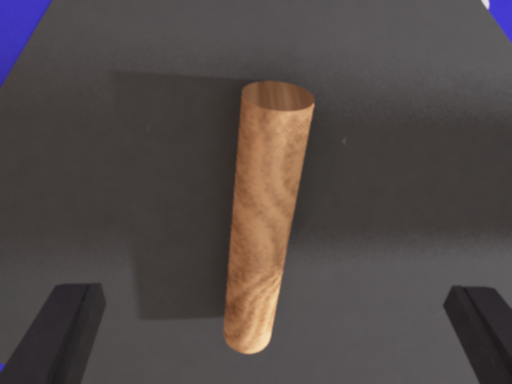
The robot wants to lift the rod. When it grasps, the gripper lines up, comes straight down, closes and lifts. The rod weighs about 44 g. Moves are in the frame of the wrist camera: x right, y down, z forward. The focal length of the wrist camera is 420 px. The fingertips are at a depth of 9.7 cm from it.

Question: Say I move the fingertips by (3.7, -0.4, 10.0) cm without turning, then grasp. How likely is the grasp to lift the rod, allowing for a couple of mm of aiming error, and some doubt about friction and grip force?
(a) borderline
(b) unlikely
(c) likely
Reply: b

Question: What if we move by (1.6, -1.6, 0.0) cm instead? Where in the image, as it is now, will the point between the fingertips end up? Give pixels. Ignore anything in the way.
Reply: (347, 222)

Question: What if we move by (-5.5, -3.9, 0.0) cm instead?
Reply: (40, 123)
